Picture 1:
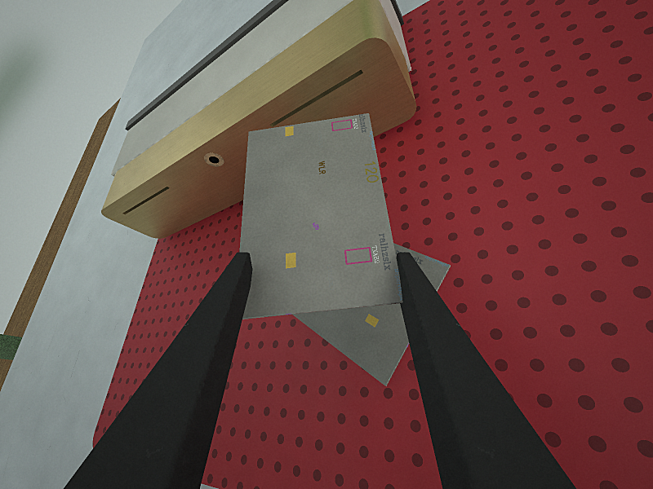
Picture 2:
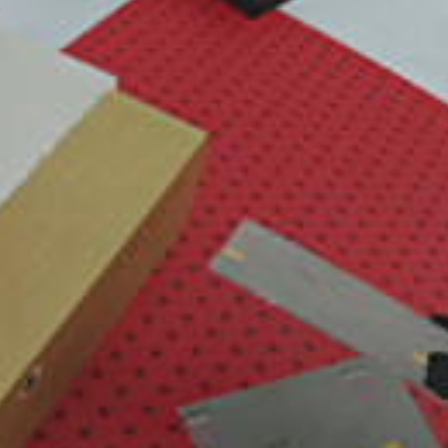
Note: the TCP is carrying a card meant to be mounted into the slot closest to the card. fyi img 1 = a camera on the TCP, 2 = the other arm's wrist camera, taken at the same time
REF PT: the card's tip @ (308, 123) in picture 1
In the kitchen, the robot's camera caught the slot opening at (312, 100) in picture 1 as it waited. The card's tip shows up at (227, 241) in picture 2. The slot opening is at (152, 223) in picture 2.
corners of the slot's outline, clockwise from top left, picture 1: (270, 124), (360, 70), (362, 73), (272, 126)
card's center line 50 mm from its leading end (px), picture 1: (312, 216)
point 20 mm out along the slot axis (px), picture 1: (312, 128)
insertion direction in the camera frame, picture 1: [-0.02, -0.87, 0.49]
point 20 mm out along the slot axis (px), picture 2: (209, 253)
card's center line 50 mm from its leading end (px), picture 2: (372, 321)
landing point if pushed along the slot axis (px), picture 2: (159, 205)
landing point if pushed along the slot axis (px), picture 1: (308, 88)
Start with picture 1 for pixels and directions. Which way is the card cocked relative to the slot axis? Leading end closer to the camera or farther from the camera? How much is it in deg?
0°
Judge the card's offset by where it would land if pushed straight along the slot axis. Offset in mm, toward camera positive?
6 mm
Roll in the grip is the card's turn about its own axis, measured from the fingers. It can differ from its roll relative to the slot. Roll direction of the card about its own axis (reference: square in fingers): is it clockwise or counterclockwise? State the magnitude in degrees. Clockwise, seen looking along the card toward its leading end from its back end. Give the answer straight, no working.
counterclockwise, 8°
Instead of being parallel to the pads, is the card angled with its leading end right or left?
left
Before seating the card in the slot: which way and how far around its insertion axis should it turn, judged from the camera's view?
counterclockwise 25°
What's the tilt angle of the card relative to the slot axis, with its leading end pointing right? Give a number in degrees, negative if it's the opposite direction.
-2
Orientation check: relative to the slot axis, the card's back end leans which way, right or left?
right
